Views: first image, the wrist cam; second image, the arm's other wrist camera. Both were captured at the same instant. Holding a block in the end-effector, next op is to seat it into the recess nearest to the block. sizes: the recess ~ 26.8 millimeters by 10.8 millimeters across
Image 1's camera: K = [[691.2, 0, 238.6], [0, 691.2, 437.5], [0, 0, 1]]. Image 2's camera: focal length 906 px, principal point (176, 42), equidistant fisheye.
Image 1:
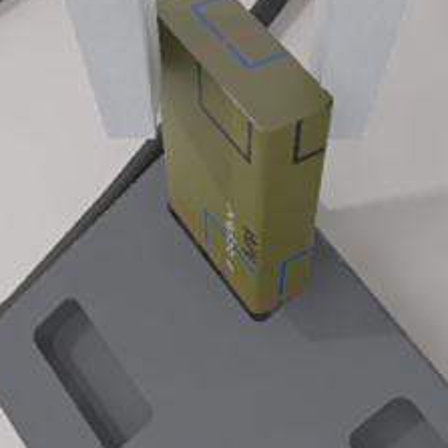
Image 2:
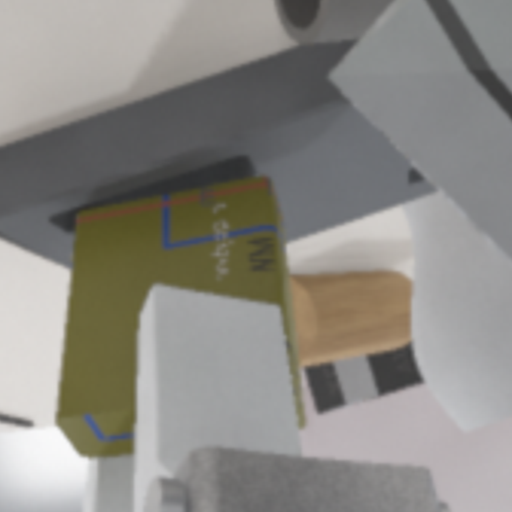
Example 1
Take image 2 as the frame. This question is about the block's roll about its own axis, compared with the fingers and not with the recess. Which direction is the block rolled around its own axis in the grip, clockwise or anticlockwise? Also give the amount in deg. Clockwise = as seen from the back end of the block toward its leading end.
32 degrees anticlockwise
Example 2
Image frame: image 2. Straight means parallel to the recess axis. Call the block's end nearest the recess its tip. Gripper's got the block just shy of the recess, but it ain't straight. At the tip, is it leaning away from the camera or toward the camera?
Away
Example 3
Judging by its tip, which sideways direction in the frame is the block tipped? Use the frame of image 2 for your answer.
Right
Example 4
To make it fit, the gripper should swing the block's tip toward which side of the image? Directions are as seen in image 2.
Left
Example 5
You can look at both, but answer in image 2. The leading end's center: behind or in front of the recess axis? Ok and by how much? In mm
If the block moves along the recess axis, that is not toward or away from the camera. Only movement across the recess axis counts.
1 mm in front
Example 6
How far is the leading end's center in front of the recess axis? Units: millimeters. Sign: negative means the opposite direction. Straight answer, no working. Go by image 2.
1
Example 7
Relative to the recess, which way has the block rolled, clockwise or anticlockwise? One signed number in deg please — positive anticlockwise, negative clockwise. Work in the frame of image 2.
-1
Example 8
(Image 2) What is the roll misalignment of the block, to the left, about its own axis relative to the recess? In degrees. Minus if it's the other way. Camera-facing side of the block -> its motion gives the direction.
-1
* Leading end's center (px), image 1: (235, 243)
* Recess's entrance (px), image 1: (234, 240)
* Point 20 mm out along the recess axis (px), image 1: (178, 190)
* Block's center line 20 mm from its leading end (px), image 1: (236, 130)
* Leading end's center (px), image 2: (179, 218)
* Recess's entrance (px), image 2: (153, 197)
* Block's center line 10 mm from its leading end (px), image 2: (180, 279)
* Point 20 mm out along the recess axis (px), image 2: (194, 346)
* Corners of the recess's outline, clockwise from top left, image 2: (43, 217), (246, 152), (259, 175), (71, 235)
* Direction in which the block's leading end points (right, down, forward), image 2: [0.00, -0.57, 0.82]
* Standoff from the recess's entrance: 4 mm
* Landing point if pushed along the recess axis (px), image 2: (172, 190)
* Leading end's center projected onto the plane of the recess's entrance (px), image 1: (244, 251)
